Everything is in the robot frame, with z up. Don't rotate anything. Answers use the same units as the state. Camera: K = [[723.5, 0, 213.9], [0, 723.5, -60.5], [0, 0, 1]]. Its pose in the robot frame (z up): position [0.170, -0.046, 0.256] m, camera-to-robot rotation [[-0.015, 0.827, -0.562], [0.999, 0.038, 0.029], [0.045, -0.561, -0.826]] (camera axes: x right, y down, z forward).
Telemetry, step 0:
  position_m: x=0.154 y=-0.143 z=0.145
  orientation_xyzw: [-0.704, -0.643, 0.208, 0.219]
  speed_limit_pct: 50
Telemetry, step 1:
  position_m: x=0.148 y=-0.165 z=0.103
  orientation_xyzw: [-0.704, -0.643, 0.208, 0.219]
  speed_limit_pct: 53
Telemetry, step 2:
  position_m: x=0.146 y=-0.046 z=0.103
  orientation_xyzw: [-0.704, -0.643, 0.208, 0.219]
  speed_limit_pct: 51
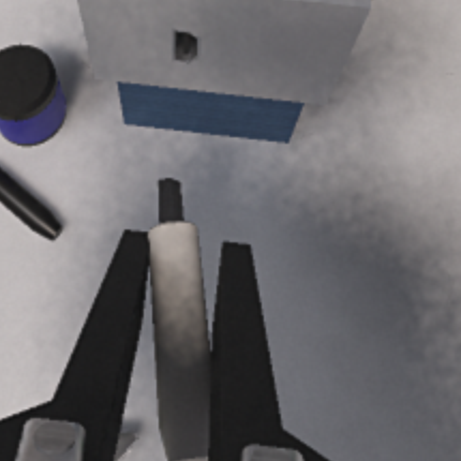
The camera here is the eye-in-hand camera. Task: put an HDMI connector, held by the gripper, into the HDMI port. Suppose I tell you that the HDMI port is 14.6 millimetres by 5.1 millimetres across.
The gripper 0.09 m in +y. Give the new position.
x=0.146 y=0.044 z=0.103
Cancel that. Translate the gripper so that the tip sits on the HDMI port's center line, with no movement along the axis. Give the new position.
x=0.146 y=-0.046 z=0.108
